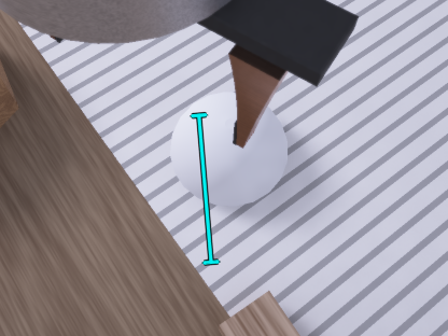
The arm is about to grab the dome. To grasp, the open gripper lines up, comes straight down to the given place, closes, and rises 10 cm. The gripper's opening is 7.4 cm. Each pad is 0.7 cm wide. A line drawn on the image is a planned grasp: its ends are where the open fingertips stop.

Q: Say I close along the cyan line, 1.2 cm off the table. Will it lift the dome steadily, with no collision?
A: No
